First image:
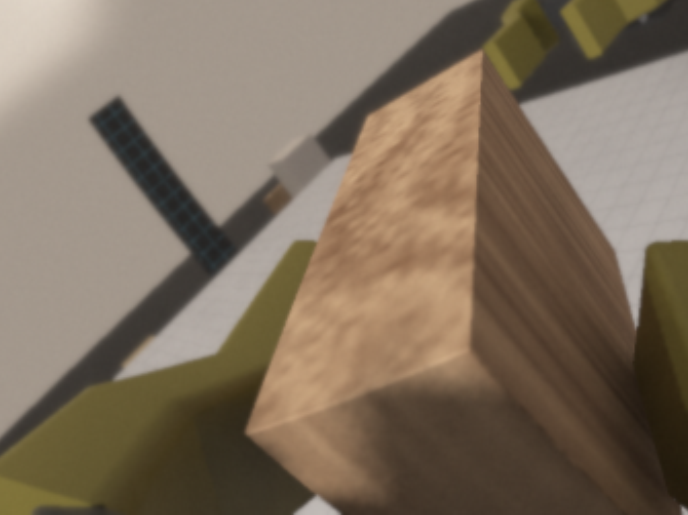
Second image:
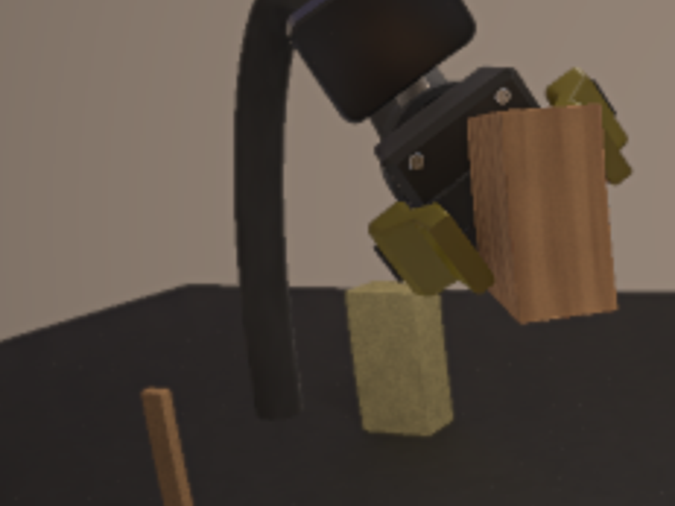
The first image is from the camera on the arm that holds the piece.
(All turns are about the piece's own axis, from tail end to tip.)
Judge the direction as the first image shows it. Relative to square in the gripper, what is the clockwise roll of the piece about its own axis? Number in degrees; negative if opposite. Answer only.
-32
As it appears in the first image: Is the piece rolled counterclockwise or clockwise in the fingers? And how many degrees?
32 degrees counterclockwise
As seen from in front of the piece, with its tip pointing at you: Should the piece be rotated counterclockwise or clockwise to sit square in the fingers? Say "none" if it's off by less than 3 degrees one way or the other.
counterclockwise
